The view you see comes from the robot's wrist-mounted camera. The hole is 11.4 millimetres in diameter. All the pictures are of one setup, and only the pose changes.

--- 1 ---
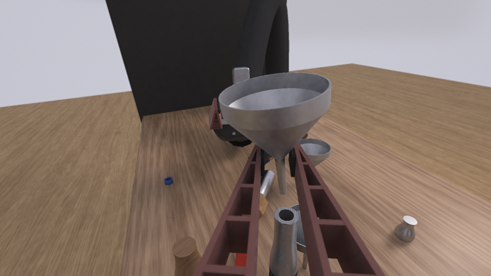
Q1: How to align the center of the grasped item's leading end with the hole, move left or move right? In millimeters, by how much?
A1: Right, 3.1 mm
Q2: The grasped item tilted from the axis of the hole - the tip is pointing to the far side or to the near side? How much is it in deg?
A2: Far side, 3°
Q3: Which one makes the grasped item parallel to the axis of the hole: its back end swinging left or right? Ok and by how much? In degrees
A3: Right, 6°
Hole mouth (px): (286, 214)

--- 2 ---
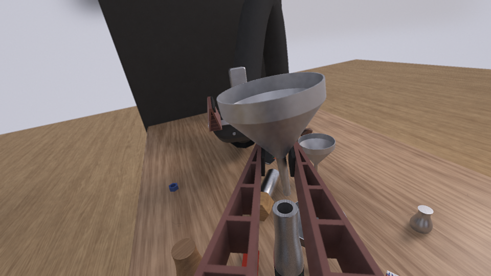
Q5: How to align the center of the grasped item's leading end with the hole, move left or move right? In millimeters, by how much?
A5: Left, 2.2 mm
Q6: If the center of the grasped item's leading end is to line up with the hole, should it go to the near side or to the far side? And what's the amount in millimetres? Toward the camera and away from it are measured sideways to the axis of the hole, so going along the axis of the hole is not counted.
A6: Near side, 1.5 mm
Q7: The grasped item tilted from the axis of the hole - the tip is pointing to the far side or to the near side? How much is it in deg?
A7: Near side, 1°
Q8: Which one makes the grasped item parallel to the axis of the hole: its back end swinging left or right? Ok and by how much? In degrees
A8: Right, 5°
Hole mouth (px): (284, 207)

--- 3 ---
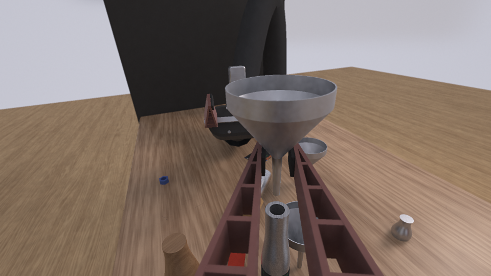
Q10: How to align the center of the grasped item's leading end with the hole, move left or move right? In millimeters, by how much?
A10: Right, 1.0 mm
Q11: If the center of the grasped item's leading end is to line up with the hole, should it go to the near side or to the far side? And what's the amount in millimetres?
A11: Far side, 1.2 mm
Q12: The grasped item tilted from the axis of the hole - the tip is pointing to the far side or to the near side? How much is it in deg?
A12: 0°
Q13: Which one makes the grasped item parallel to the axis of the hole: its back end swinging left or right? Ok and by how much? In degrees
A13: 0°
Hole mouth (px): (277, 209)
